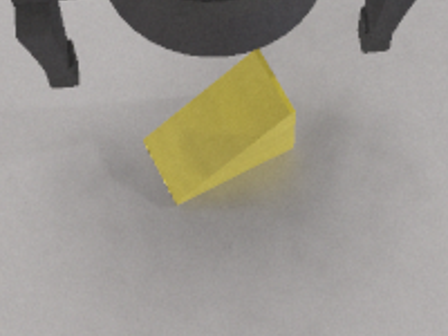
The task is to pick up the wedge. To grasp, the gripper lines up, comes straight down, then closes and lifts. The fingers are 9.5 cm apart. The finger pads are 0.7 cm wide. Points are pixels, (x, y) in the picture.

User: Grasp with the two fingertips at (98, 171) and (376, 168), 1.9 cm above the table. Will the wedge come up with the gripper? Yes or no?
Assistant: No
